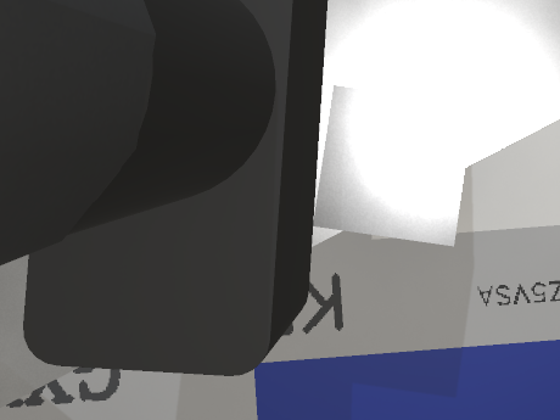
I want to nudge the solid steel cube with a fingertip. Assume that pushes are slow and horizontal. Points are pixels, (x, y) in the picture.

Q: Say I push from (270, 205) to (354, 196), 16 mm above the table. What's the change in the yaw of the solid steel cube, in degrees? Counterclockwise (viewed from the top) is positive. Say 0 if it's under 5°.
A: 11
